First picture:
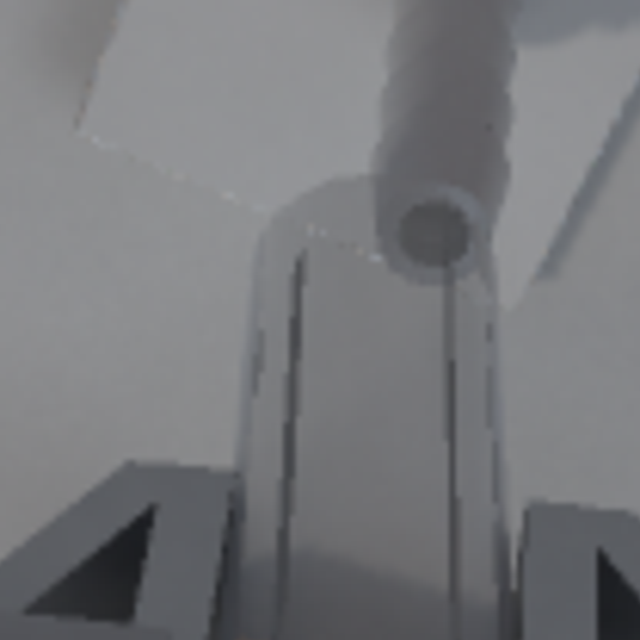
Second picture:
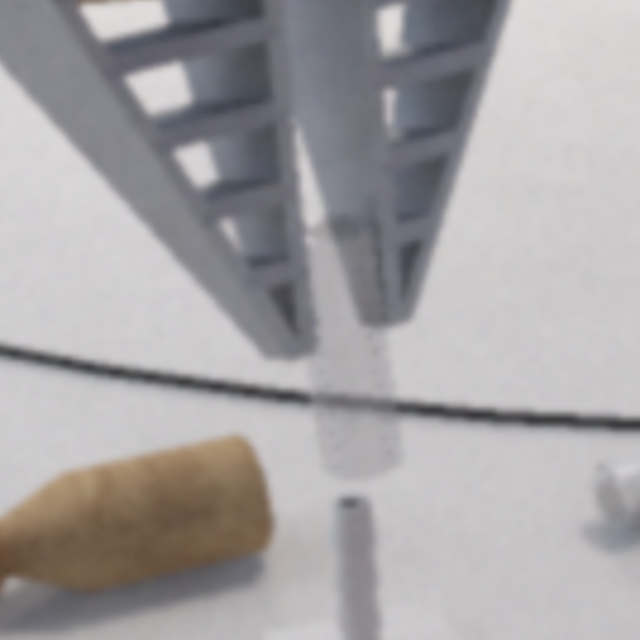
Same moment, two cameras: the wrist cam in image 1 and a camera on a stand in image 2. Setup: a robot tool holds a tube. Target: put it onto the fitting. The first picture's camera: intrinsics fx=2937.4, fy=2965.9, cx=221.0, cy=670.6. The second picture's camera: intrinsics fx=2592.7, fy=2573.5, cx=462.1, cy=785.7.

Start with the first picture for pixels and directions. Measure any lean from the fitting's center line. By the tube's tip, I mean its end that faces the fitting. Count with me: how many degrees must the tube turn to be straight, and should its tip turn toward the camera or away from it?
2.9 degrees, away from the camera.
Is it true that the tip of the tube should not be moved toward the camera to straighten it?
Yes
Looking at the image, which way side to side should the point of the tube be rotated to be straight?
Right
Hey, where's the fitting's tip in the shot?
(433,235)
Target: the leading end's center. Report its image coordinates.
(372,282)
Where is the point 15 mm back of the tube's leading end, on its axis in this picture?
(369,461)
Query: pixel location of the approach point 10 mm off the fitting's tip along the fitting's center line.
(424,334)
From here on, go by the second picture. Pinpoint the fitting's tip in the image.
(351,502)
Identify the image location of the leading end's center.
(363,463)
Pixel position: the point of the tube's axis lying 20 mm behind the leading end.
(345,337)
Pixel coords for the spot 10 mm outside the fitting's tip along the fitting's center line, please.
(347,440)
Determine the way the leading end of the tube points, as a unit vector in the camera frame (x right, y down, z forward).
[0.11, 0.84, 0.53]
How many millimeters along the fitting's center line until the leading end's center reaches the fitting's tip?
5.4 mm
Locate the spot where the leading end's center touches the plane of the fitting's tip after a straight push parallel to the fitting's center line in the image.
(365,496)
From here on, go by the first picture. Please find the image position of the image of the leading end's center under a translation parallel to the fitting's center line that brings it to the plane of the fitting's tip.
(379,230)
